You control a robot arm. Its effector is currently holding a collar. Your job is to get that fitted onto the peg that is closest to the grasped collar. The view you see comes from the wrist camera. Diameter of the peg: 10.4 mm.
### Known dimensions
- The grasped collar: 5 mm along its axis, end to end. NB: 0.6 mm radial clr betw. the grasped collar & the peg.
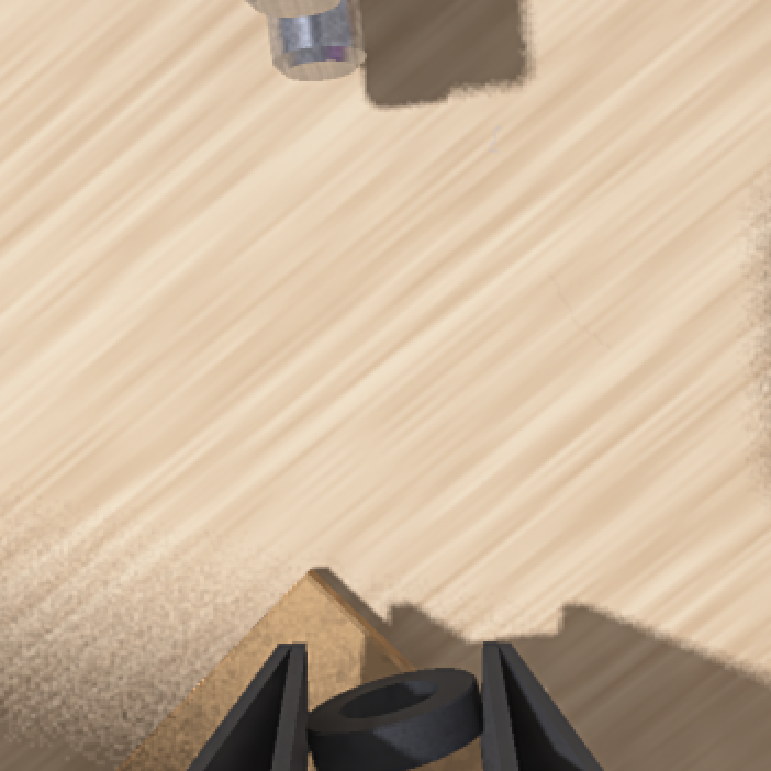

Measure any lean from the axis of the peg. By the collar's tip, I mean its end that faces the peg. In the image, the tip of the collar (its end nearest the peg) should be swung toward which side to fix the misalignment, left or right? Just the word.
right
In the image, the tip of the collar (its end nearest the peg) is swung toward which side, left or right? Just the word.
left
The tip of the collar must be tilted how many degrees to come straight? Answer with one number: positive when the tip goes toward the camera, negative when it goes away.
-4°
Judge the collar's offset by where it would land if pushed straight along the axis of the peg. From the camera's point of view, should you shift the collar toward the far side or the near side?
The far side
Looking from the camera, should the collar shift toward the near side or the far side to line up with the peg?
Far side
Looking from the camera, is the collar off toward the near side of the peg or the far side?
Near side
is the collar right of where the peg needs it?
no
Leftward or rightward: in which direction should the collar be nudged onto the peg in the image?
Rightward
